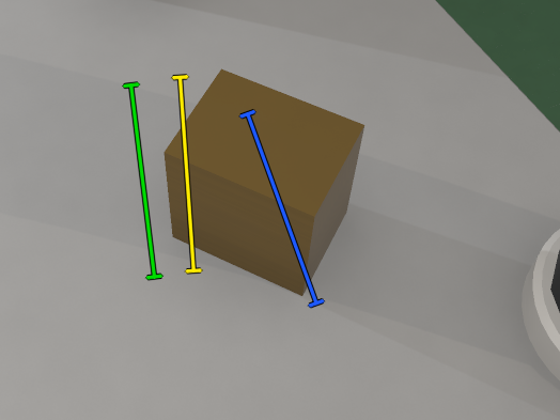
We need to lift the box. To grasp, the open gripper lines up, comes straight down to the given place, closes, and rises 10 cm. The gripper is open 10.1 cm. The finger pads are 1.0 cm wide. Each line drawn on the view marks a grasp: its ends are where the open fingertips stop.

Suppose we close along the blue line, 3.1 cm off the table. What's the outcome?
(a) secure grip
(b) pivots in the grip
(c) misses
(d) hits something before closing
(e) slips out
a
